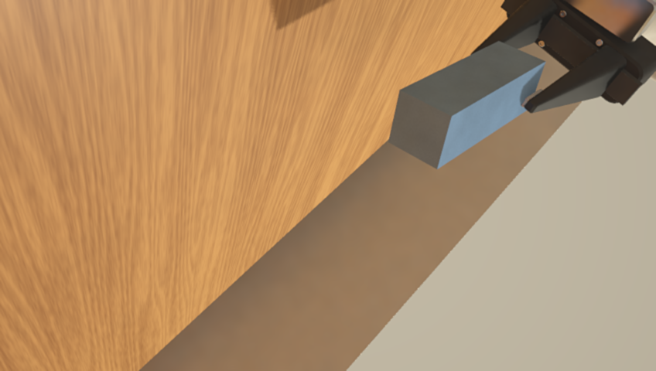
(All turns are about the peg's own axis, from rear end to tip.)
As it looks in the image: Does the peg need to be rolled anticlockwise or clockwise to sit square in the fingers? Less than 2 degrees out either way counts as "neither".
clockwise
